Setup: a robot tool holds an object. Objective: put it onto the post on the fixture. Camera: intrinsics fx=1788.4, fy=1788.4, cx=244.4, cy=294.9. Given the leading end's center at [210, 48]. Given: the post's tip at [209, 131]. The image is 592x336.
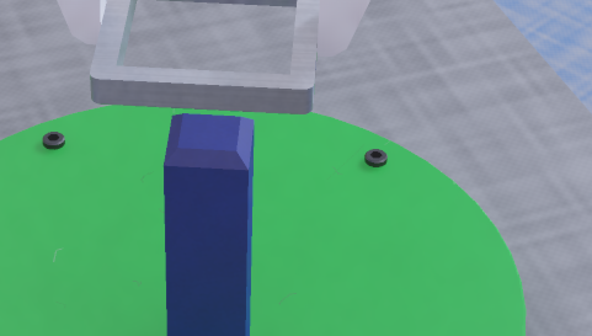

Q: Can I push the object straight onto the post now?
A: Yes. It's lined up and straight, so guide it straight on.
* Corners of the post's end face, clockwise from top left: [183, 113], [240, 116], [236, 151], [177, 147]
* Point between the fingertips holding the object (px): [210, 43]
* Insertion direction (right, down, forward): [-0.01, 0.75, 0.66]
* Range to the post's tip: 27.5 cm
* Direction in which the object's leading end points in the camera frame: [-0.01, 0.75, 0.66]

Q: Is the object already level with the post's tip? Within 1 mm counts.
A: No
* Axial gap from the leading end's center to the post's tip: 14.7 mm
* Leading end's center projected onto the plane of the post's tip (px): [210, 128]
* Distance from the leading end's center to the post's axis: 0.9 mm
